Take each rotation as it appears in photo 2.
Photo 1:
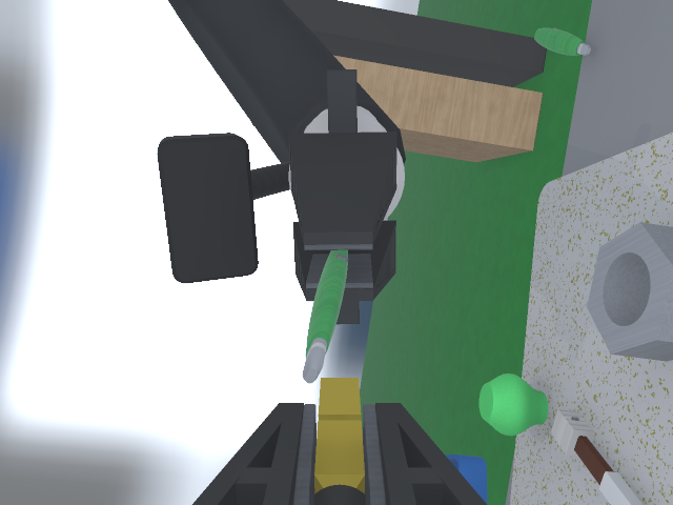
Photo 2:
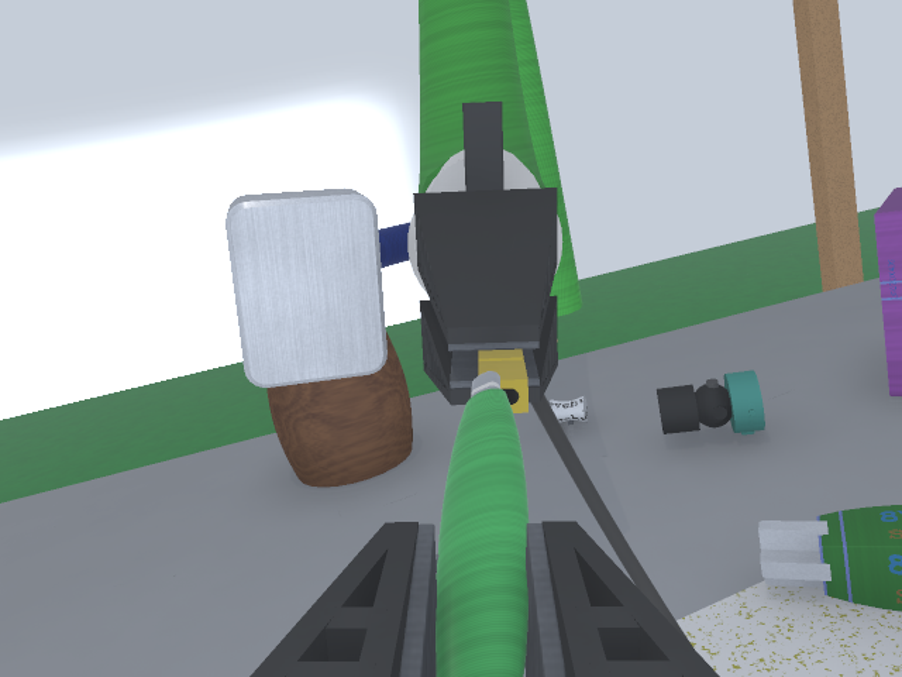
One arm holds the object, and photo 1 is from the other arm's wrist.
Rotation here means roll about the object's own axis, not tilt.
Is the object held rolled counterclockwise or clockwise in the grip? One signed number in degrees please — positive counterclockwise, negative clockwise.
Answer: 26

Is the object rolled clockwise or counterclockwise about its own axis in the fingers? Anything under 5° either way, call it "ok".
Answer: counterclockwise
